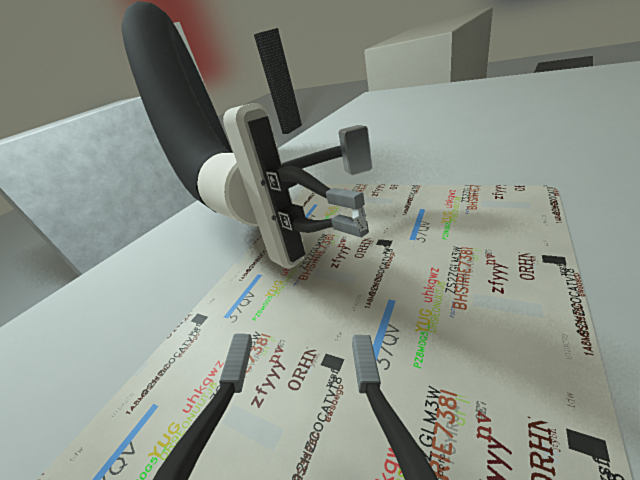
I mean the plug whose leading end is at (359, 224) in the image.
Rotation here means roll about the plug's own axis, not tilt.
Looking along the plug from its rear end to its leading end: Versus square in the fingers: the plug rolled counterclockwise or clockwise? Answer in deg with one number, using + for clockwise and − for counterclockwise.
21
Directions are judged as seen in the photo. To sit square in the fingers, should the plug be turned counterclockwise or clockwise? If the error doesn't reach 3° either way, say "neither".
clockwise
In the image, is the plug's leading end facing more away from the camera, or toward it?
toward
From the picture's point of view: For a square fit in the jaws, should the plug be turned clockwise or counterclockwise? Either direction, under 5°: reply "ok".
clockwise
